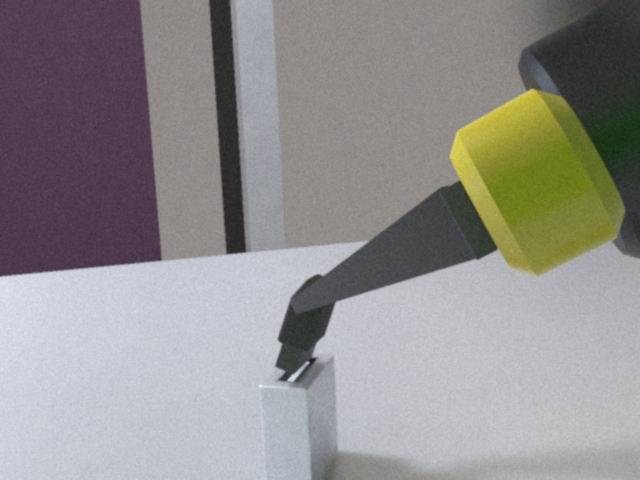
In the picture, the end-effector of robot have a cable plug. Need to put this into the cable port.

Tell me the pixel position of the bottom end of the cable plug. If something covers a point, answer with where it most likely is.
(293, 362)
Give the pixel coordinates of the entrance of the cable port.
(298, 368)
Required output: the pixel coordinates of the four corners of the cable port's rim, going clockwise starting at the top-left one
(299, 356), (318, 357), (298, 382), (277, 381)
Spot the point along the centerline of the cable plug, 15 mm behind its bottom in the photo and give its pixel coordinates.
(307, 321)
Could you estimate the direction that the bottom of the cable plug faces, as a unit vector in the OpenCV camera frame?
[-0.31, 0.94, 0.16]
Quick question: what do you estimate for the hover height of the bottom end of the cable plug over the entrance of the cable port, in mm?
4.0 mm
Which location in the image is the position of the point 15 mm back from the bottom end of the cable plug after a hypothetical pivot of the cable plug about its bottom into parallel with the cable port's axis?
(291, 319)
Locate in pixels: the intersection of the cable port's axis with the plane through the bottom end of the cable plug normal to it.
(298, 357)
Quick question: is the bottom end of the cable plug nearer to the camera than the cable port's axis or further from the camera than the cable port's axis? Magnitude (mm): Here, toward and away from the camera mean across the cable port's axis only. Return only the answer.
nearer, 4.0 mm
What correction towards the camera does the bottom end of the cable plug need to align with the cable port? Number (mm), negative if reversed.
-4.0
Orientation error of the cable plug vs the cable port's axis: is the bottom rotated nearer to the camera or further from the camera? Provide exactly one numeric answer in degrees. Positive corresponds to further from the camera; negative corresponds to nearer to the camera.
0
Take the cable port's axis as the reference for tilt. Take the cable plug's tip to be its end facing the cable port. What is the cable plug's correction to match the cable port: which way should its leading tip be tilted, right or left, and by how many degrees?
Right, 20 degrees
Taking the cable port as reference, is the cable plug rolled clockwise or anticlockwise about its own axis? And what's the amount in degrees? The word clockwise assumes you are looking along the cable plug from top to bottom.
anticlockwise, 2°
